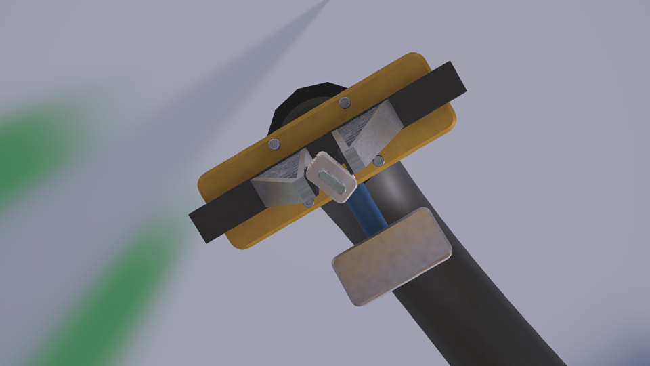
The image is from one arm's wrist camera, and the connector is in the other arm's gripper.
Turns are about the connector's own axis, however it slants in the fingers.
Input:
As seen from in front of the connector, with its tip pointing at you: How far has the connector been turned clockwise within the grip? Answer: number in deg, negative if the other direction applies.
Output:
-21
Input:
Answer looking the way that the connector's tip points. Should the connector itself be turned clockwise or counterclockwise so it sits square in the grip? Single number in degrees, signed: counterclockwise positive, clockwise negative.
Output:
21
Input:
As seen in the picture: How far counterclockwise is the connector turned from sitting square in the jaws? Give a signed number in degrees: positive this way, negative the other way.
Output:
21
